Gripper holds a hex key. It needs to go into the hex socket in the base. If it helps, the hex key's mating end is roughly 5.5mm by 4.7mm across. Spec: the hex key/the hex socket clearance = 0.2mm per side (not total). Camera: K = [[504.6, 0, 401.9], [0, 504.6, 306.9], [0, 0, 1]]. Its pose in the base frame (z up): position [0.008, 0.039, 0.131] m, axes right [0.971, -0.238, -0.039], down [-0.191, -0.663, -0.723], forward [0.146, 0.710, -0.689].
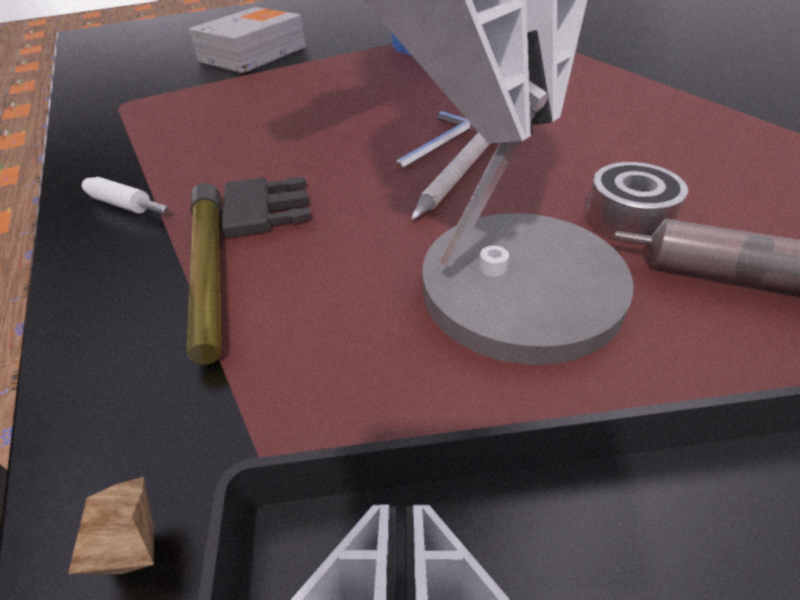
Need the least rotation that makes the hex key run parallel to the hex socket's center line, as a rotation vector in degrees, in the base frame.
[-7, -20, 0]
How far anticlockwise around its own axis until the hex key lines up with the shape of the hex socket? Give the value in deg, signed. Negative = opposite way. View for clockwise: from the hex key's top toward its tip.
7
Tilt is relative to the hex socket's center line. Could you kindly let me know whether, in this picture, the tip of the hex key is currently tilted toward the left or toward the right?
The tip is tilted toward the left.
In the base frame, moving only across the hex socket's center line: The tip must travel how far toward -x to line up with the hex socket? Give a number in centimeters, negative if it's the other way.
-2.00
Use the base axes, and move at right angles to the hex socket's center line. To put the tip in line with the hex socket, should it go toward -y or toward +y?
+y
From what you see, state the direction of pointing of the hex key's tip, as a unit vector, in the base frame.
[-0.34, 0.12, -0.93]
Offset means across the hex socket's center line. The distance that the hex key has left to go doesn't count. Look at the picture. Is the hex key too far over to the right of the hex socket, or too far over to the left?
left
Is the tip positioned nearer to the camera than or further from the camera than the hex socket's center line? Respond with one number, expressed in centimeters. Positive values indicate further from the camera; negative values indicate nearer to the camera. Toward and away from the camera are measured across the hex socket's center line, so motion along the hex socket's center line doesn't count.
-1.14
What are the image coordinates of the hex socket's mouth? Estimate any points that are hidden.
[494, 253]
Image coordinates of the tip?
[446, 262]
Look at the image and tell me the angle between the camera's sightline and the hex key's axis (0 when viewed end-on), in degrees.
54 degrees
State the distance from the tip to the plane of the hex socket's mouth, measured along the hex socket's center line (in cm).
0.37 cm
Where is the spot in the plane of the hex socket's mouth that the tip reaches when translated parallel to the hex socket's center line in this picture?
[446, 270]
